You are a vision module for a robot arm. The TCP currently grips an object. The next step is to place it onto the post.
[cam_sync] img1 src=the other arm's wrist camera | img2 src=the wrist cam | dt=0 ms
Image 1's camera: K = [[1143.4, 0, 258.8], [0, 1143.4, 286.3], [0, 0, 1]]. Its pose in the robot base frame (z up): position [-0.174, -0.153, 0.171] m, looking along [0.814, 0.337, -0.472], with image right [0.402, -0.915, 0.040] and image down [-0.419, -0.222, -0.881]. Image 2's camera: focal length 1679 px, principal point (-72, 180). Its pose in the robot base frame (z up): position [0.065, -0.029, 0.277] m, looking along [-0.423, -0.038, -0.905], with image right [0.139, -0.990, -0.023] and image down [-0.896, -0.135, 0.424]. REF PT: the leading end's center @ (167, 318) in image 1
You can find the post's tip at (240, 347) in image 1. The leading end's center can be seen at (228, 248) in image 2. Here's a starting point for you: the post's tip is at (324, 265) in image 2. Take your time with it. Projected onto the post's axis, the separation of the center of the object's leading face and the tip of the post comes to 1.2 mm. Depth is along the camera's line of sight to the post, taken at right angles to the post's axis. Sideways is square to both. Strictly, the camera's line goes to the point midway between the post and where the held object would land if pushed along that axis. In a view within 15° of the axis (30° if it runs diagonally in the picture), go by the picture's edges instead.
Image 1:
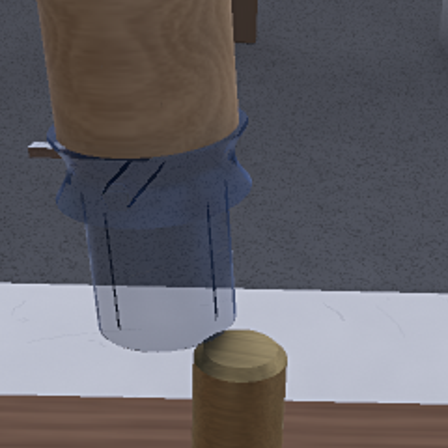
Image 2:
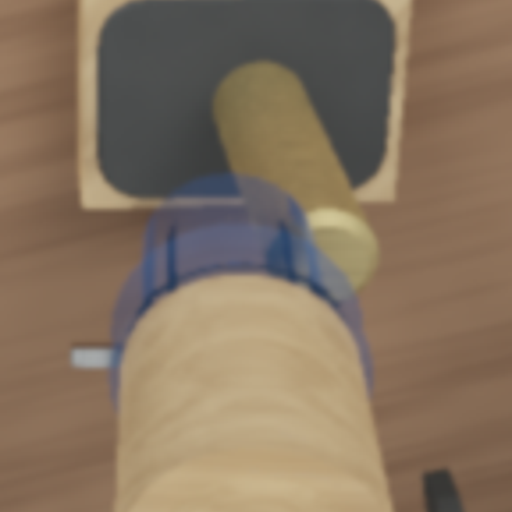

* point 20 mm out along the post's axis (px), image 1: (244, 233)
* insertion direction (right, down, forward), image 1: [-0.04, 0.88, 0.47]
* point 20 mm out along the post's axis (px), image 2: (355, 340)
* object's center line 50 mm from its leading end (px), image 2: (247, 464)
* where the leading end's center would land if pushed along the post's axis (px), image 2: (226, 244)
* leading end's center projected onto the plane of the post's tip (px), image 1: (167, 324)
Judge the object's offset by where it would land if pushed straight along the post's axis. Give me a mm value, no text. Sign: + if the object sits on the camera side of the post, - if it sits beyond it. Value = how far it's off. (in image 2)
7.7
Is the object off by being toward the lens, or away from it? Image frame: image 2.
Toward the lens, 7.7 mm.
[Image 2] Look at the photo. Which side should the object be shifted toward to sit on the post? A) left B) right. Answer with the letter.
B
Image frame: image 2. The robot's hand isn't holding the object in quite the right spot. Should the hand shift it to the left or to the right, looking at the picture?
It should shift it to the right.
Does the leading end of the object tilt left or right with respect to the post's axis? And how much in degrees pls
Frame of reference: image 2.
right, 5°
